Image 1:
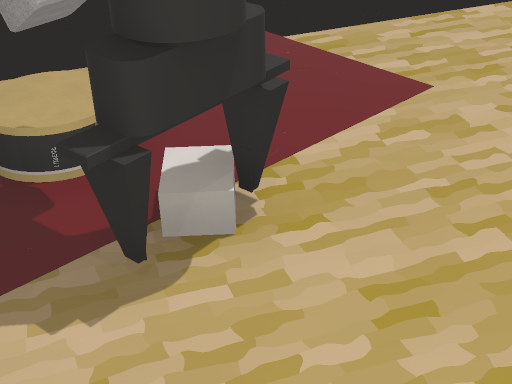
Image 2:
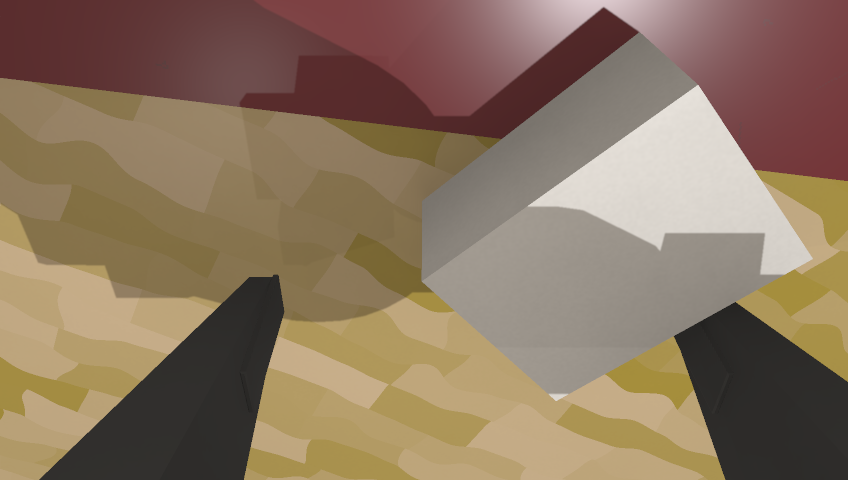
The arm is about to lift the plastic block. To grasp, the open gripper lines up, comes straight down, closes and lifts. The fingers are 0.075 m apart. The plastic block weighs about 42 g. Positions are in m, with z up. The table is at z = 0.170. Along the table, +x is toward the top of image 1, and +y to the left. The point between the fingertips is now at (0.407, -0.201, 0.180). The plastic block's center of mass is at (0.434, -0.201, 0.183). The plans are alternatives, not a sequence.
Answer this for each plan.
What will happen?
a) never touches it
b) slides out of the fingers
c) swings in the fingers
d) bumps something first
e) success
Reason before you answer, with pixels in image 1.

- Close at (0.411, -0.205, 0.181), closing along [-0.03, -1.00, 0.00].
Open fingertips: (130, 215) and (278, 214)
Their height above the table: 0.011 m
Way in: clear.
The fingers overlap it by 0.015 m from their tips.
Width at the pads: 0.037 m
Once gripped, the pads press on it head-on.
Weight: about 42 g
Center of mass: (199, 189), 0.023 m horizontally from the middle of where it's gripped
The pads can hold that.
Answer: e

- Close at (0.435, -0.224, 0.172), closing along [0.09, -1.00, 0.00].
Open fingertips: (173, 208) and (312, 198)
Their height above the table: 0.002 m
Way in: a finger hits the plastic block at (169, 175).
Answer: d

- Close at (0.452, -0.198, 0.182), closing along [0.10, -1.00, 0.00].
Open fingertips: (128, 178) and (263, 169)
Their height above the table: 0.012 m
Way in: clear.
The fingers overlap it by 0.014 m from their tips.
Width at the pads: 0.037 m
Once gripped, the pads press on it head-on.
Weight: about 42 g
Center of mass: (199, 189), 0.019 m horizontally from the middle of where it's gripped
The pads can hold that.
Answer: e

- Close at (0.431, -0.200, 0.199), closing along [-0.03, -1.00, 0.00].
Open fingertips: (122, 164) and (267, 163)
Their height above the table: 0.029 m
Way in: clear.
Between the pads: nothing. They close 0.004 m short of it.
Answer: a

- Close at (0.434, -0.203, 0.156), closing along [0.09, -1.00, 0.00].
Open fingertips: (136, 236) and (272, 226)
Their height above the table: -0.014 m
Way in: a finger hits the table at (271, 200).
Answer: d
